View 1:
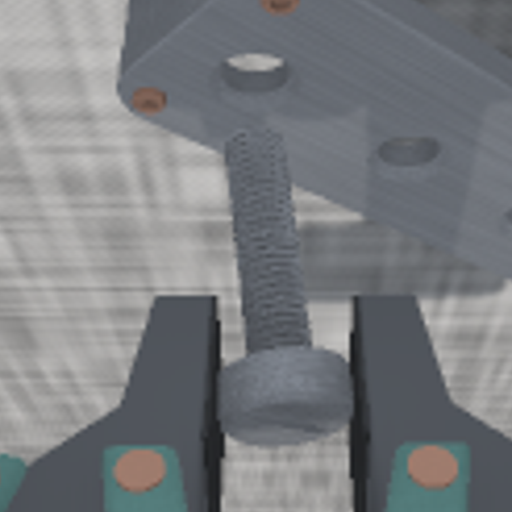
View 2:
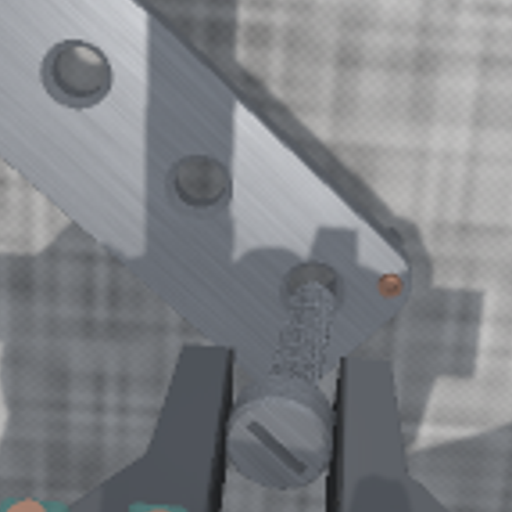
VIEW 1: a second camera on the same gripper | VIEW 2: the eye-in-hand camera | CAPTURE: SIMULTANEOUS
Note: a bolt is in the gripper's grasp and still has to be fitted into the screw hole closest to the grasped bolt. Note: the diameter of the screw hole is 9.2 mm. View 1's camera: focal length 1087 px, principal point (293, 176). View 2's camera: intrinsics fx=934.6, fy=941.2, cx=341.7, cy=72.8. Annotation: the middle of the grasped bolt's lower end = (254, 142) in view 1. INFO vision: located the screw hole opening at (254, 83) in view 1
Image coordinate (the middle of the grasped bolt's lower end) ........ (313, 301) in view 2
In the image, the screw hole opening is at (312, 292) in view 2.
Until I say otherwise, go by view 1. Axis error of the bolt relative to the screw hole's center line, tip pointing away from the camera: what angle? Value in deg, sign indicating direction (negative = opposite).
2
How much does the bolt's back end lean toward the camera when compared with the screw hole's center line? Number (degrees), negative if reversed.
2
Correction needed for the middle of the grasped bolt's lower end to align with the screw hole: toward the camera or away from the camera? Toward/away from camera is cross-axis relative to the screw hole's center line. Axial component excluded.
Toward
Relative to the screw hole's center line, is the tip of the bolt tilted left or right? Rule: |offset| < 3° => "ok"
Left
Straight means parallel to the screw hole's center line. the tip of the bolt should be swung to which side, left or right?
right
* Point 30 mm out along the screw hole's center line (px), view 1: (251, 291)
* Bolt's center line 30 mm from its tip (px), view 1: (280, 355)
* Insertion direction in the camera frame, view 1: [-0.01, -0.85, 0.52]
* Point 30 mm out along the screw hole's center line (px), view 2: (309, 388)
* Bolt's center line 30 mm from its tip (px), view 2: (286, 409)
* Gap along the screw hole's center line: 7.7 mm
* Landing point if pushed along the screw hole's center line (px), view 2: (314, 280)
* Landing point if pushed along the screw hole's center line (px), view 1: (254, 94)
